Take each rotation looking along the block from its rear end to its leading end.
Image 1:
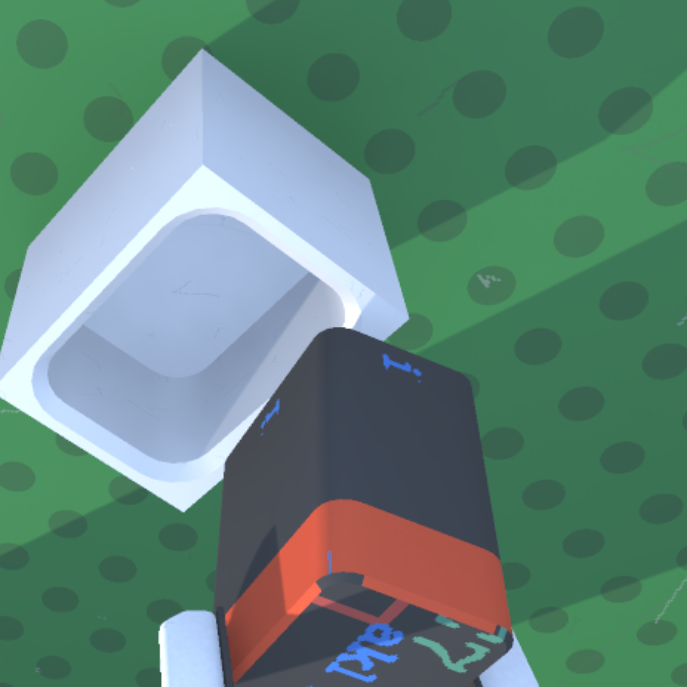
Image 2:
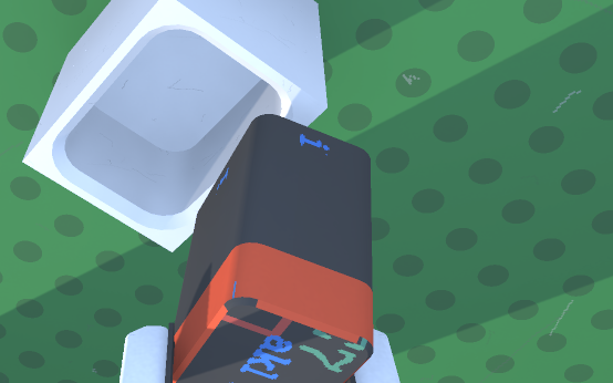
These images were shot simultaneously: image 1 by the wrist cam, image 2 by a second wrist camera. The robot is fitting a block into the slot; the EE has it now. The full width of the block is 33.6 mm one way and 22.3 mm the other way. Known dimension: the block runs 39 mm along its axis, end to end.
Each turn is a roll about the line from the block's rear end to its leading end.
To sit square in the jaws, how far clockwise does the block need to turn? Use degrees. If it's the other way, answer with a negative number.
-21.4
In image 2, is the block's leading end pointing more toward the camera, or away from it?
away
